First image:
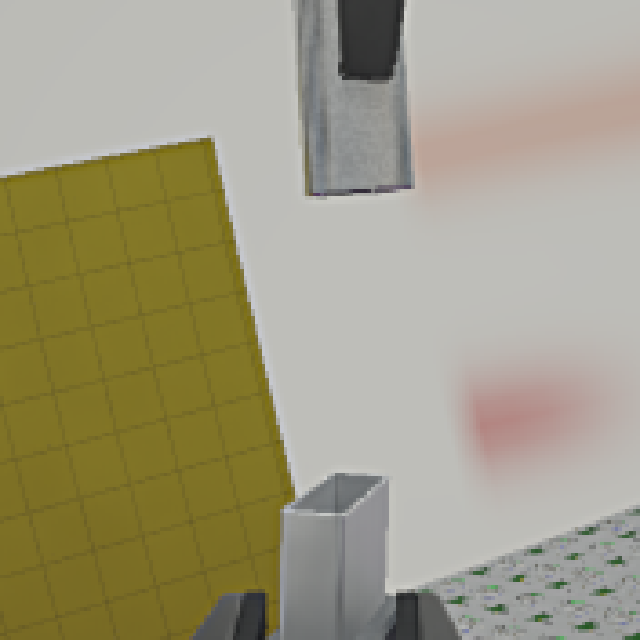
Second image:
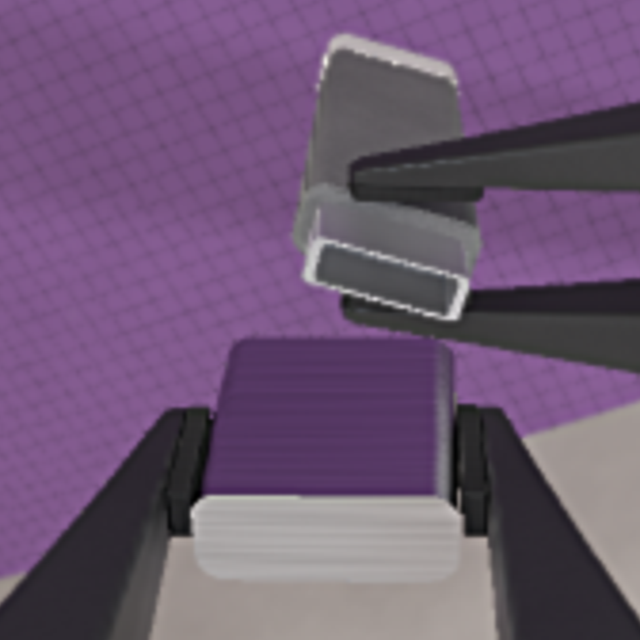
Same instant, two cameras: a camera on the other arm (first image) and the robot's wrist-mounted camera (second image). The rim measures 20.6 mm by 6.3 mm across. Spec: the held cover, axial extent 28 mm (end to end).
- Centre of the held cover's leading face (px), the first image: (356, 194)
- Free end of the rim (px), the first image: (339, 492)
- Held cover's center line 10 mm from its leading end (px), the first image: (349, 96)
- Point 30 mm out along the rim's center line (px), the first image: (349, 191)
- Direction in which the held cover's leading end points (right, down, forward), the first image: [0.07, 0.99, 0.09]
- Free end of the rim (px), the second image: (386, 279)
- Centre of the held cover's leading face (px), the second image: (341, 376)
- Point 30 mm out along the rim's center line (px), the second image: (385, 385)
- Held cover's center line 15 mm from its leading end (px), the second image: (333, 456)
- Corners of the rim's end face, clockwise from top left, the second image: (314, 235), (471, 279), (456, 322), (301, 280)
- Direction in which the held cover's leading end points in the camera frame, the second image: [0.00, -0.35, 0.94]
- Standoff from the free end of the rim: 0.030 m
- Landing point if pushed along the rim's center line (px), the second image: (349, 273)
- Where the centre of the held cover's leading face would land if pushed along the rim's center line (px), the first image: (346, 482)
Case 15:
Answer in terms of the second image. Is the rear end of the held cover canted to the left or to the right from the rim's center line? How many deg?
1.1° left
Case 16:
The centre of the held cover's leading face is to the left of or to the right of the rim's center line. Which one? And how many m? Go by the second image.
0.005 m left
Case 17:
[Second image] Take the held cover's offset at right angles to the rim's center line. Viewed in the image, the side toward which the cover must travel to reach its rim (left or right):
Right
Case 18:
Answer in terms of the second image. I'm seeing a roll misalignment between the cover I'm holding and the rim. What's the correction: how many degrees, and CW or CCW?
17.3° CW
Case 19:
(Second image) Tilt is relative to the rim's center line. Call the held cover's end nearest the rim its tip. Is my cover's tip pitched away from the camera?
No.
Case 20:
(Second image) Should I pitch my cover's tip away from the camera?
Yes.
